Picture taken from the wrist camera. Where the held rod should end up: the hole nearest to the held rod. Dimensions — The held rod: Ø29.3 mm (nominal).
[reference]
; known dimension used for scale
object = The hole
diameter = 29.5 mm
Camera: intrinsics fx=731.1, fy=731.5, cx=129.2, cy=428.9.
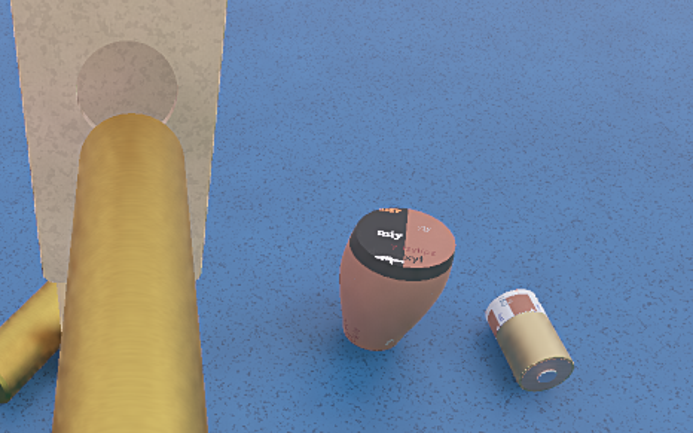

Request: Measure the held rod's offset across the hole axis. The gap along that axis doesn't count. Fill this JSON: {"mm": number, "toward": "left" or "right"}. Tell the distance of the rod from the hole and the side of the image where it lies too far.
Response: {"mm": 1.5, "toward": "right"}
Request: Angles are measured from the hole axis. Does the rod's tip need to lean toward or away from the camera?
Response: It needs to lean toward the camera.
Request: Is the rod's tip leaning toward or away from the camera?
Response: It's leaning away from the camera.
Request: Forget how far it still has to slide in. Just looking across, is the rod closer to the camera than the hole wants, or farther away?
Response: farther away
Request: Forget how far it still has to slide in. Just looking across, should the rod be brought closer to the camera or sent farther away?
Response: closer
